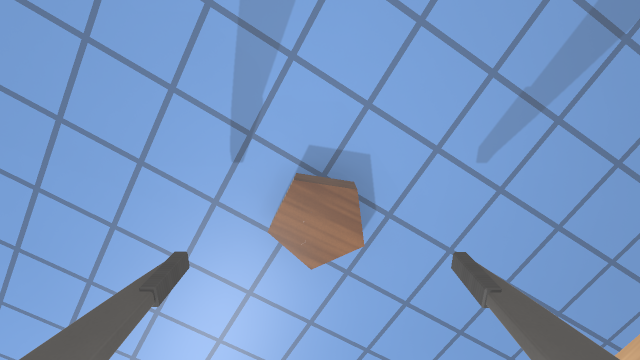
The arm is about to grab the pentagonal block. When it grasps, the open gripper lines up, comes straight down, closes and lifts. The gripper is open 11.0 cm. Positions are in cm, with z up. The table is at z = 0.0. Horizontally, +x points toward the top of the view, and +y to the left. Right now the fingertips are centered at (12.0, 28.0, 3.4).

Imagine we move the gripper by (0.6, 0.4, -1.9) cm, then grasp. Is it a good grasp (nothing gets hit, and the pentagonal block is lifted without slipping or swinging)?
No

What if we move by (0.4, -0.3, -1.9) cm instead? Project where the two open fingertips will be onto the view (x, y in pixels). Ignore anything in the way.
(213, 230) and (440, 231)

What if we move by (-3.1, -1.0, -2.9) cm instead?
(238, 278) and (436, 278)

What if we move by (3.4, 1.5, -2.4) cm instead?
(172, 167) and (406, 168)

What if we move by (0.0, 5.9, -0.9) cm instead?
(68, 248) and (311, 248)

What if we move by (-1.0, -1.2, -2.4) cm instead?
(237, 251) and (451, 251)

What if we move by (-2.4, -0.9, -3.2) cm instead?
(237, 264) and (434, 264)

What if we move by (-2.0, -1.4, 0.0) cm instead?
(228, 300) and (478, 300)
